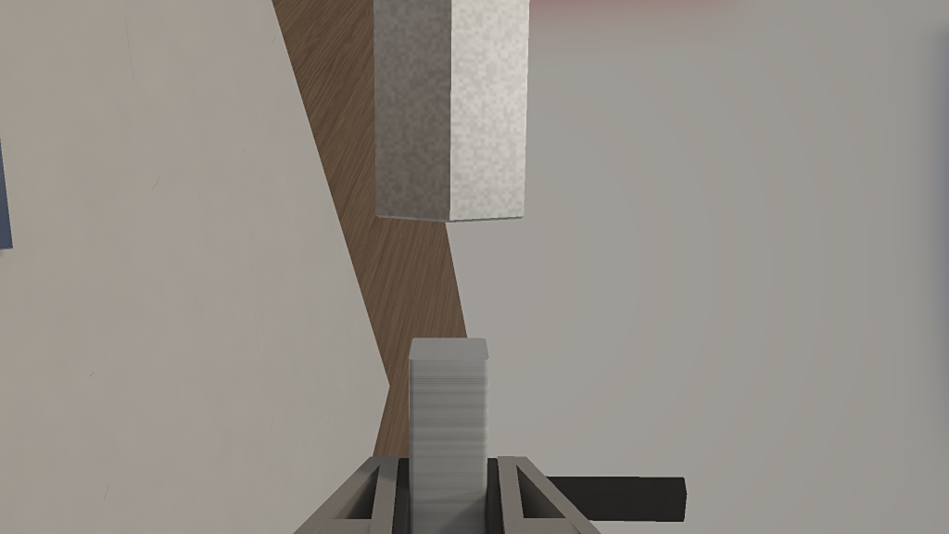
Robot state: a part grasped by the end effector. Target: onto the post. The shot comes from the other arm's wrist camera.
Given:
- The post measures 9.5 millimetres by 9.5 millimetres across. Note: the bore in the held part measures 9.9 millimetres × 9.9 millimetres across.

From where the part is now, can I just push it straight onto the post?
Yes. It's lined up and straight, so slide it straight on.
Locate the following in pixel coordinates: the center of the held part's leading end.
[450, 213]
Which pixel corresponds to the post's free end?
[449, 348]
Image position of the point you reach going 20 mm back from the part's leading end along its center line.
[451, 40]
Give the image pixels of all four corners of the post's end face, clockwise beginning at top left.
[412, 337], [485, 338], [489, 360], [408, 359]
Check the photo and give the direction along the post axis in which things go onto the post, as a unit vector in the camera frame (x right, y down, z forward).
[-0.01, 0.98, 0.17]
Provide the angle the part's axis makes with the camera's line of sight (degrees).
84°
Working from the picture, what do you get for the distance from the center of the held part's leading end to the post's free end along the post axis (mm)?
17 mm
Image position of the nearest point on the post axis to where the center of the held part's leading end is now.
[450, 213]
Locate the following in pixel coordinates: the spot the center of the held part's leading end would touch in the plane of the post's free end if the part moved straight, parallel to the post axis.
[449, 348]
